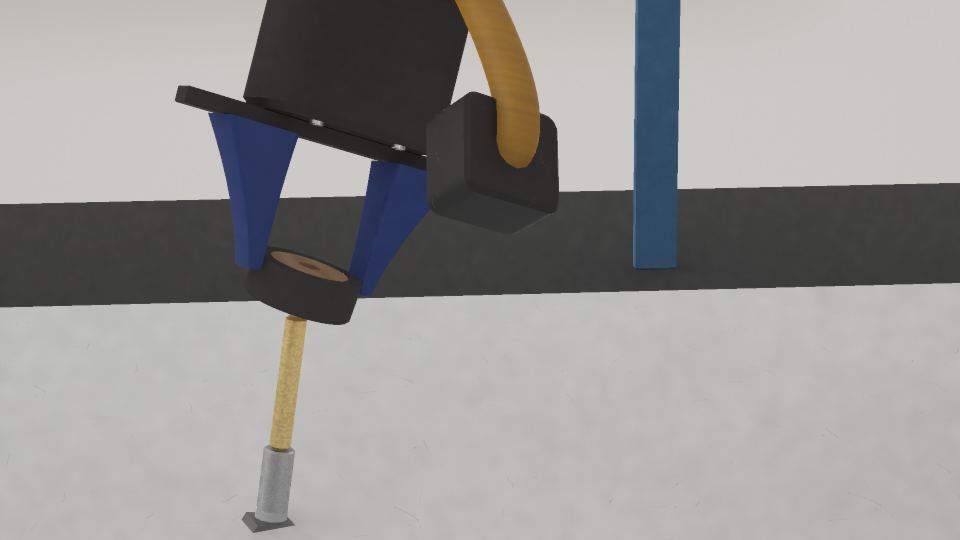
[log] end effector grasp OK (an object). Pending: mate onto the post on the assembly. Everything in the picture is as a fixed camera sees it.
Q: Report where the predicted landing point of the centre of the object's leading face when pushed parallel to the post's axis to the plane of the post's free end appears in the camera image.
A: (295, 315)
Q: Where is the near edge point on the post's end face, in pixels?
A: (296, 317)
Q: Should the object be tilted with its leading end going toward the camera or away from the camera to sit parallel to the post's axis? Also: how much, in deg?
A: toward, 2°
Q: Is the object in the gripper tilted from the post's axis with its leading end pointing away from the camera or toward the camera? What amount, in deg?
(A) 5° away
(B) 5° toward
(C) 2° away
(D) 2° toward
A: C
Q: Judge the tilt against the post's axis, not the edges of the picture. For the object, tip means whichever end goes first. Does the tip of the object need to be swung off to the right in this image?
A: Yes.
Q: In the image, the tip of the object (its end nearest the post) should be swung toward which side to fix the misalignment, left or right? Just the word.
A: right
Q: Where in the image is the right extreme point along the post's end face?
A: (304, 317)
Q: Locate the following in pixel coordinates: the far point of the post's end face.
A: (296, 314)
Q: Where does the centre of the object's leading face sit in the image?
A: (296, 304)
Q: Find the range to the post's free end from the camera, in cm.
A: 57.2 cm
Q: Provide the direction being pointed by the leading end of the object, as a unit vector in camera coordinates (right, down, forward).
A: [-0.34, 0.93, 0.15]
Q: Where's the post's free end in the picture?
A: (296, 316)
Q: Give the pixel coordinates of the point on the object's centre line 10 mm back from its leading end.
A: (305, 278)
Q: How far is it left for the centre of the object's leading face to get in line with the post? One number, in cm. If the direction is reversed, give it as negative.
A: -0.1
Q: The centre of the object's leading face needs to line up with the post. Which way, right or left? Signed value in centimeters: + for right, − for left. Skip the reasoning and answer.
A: 0.1
